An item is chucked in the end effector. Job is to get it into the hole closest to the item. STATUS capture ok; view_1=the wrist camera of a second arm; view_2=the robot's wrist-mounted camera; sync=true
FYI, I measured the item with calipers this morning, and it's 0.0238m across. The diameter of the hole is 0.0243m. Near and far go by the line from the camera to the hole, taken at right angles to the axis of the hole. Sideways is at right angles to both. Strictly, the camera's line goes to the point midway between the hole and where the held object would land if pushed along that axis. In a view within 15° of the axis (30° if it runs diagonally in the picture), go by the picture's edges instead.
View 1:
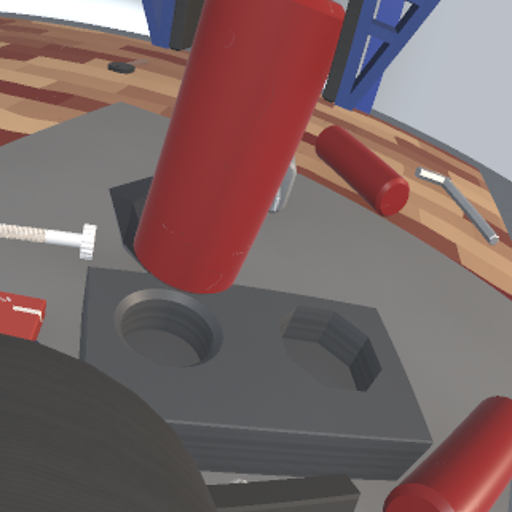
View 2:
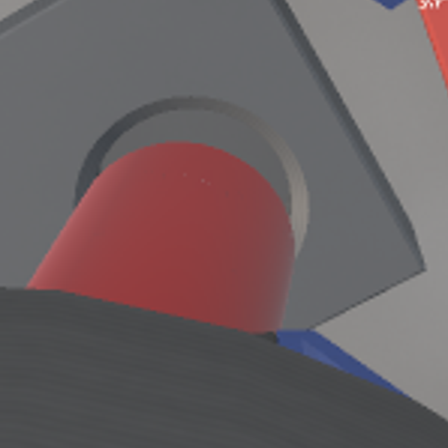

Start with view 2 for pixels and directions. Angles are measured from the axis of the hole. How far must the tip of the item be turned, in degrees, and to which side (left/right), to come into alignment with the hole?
5 degrees, left

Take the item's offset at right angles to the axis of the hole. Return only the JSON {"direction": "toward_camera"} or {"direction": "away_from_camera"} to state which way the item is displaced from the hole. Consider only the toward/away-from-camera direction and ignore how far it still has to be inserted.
{"direction": "toward_camera"}

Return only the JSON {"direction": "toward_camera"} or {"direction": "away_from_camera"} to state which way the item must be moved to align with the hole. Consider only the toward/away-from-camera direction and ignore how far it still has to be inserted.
{"direction": "away_from_camera"}
